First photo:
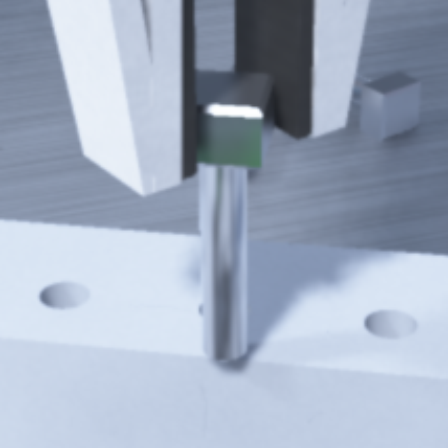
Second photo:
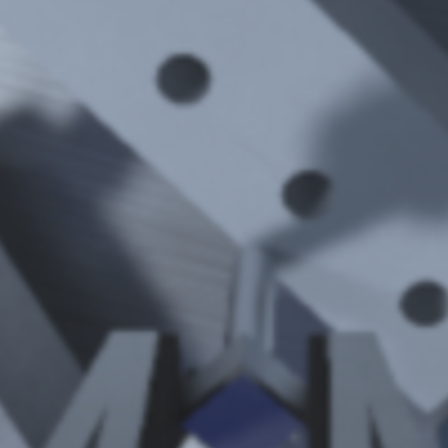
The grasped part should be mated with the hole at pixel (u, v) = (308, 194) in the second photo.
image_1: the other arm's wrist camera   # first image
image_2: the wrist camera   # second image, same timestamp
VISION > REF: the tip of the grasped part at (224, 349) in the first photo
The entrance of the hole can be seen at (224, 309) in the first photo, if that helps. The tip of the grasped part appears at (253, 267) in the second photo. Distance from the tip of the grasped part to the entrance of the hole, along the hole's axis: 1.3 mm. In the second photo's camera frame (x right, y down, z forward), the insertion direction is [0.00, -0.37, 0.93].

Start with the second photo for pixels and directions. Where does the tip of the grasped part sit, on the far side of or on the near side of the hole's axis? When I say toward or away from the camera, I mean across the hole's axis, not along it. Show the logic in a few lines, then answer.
The second photo: leading end at (253, 267), hole at (308, 194)
The first photo: leading end at (224, 349), hole at (224, 309)
Let g be the gap along the axis, d the offset away from the second photo's camera, and s the offset to the right in the second photo
s ≈ -5.1 mm
In the second photo it looks 7.3 mm out along the axis: 0.43 g + 0.9 d + 0.03 s = 7.3
In the first photo it looks -3.9 mm out along the axis: 0.84 g - 0.46 d + 0.3 s = -3.9
Solving: g = 1.4 mm, d = 7.6 mm
Final answer: Far side
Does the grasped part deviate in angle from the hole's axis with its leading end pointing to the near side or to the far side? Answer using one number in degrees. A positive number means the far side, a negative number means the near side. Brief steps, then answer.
If it were straight, the grasped part would be seen about 28° from end-on
It's seen about 28° from end-on
Its back end leans 28 - 28 = 0°
Final answer: 0
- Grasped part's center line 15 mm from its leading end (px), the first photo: (223, 217)
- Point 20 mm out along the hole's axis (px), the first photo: (223, 138)
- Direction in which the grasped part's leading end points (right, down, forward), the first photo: [0.01, 0.87, 0.50]
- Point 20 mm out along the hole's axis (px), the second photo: (307, 292)
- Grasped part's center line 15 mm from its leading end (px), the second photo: (248, 344)
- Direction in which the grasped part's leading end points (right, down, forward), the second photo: [0.00, -0.37, 0.93]
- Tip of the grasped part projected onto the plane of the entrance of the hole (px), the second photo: (254, 261)
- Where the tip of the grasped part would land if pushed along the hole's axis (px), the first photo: (224, 360)
